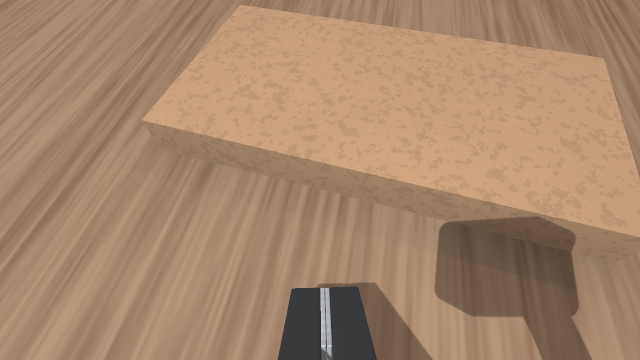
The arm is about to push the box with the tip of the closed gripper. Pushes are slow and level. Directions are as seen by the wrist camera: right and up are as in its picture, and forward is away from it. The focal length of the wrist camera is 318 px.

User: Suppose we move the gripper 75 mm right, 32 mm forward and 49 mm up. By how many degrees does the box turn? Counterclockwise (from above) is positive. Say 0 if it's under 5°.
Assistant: 16

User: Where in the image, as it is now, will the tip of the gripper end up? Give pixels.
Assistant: (494, 162)

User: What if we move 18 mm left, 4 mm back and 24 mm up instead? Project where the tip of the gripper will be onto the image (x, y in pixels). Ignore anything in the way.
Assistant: (269, 232)

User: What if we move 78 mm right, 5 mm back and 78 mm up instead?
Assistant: (566, 67)

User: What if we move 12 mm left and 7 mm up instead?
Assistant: (290, 280)

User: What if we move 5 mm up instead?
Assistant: (326, 285)
